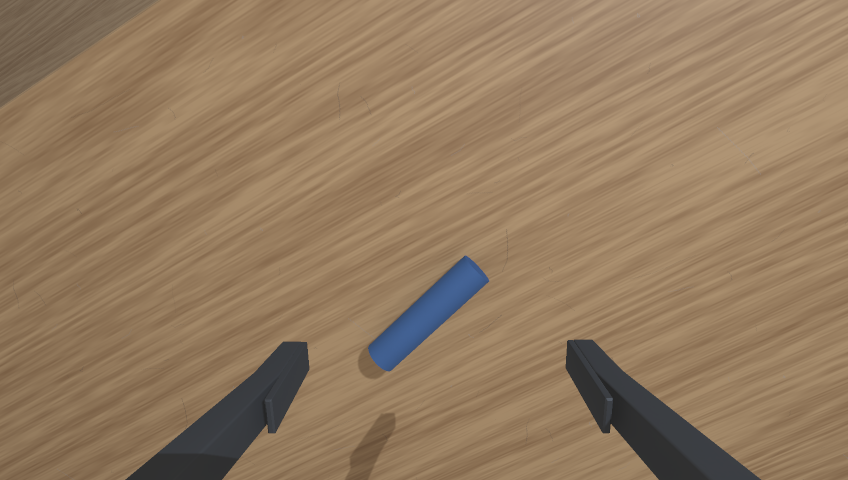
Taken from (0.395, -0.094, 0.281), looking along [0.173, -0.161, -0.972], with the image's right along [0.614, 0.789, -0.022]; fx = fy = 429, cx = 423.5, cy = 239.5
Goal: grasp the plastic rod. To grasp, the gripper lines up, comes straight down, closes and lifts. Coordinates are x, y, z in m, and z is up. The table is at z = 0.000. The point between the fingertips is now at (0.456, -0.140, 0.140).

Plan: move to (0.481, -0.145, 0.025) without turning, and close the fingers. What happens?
The fingers miss it, and close on air.

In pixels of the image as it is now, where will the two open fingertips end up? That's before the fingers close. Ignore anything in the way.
(379, 297) and (526, 296)

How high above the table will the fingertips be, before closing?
0.025 m

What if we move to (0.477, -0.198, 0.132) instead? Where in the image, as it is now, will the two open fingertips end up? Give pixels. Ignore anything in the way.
(242, 460) and (468, 460)

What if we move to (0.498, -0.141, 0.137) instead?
(379, 431) and (622, 431)
